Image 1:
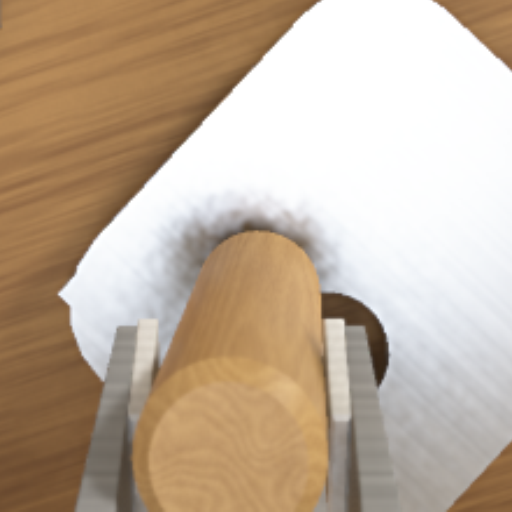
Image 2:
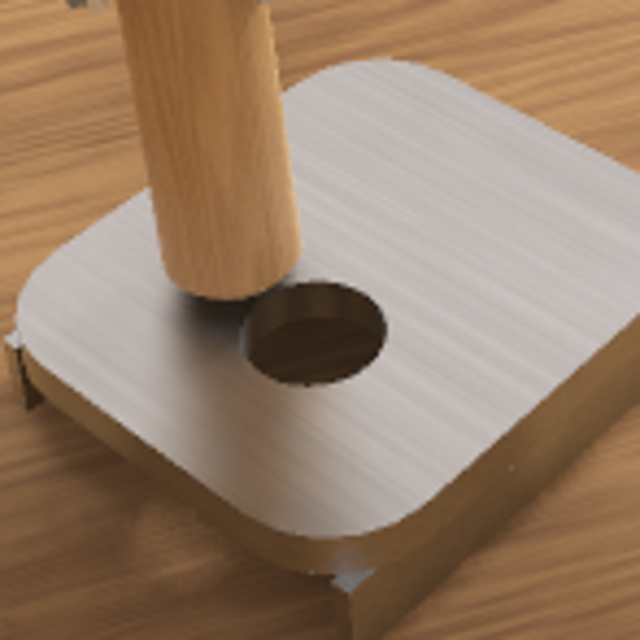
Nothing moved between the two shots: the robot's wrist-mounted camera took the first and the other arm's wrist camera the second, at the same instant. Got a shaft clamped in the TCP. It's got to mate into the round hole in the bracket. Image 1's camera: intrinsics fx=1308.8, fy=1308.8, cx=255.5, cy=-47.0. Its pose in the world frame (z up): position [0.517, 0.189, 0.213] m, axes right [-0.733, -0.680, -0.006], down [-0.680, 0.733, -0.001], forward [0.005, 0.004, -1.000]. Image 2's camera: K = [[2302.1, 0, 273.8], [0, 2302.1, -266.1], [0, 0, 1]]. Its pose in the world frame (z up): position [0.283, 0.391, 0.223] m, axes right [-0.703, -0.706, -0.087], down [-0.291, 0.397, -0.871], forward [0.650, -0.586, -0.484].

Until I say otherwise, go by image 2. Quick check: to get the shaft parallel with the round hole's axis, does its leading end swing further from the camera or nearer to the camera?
further
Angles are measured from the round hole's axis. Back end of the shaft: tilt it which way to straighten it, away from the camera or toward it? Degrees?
Toward the camera, 3°
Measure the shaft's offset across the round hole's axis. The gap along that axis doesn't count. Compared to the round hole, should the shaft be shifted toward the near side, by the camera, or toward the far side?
Toward the near side, 12.6 mm.
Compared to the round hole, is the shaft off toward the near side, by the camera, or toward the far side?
Toward the far side, 12.6 mm.
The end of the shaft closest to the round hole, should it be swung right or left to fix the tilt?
It should be swung left.
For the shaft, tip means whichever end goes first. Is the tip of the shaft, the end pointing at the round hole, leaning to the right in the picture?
Yes
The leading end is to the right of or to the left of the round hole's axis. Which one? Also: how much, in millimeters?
left, 10.1 mm
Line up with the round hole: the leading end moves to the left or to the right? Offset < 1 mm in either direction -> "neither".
right
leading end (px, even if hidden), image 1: (258, 290)
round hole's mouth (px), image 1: (327, 353)
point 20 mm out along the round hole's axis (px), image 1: (334, 393)
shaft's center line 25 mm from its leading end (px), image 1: (252, 326)
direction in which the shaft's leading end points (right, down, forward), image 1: [0.04, 0.05, 1.00]
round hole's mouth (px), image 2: (313, 332)
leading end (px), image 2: (233, 261)
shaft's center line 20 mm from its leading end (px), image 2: (215, 149)
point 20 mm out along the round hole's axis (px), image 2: (302, 222)
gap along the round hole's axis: 3.4 mm
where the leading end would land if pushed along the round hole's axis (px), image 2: (236, 279)
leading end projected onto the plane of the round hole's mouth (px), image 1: (258, 285)
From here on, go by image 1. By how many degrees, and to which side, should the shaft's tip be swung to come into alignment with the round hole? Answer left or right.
2 degrees, left
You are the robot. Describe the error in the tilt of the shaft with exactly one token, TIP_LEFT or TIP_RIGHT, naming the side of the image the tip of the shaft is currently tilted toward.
TIP_RIGHT
